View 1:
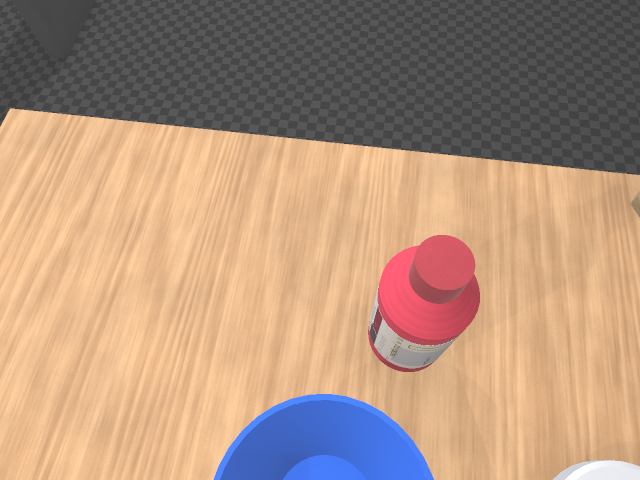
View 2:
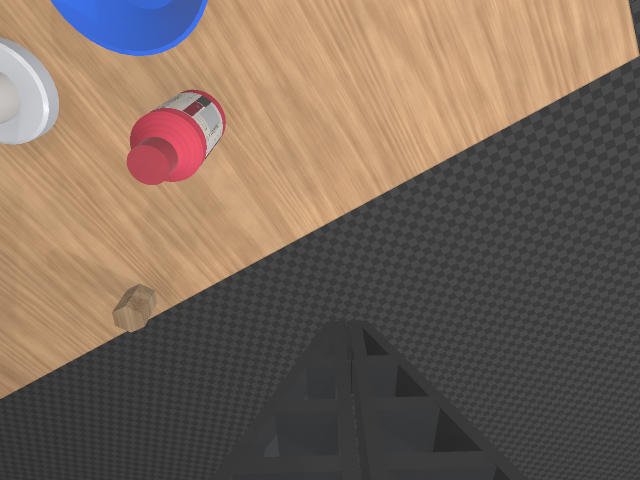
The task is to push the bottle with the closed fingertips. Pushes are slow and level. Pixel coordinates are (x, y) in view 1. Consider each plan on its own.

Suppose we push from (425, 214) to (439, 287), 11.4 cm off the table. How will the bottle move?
It starts to tip over.

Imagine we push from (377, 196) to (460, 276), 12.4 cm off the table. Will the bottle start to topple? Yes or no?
Yes
